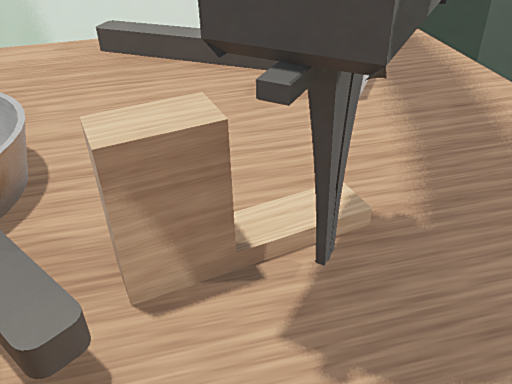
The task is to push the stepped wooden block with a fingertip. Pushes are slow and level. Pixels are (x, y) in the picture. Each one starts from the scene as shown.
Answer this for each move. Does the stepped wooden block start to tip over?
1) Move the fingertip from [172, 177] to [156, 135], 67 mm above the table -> Yes
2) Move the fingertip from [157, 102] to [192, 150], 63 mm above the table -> Yes
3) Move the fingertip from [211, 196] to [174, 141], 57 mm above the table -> Yes
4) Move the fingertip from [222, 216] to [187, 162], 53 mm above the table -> Yes
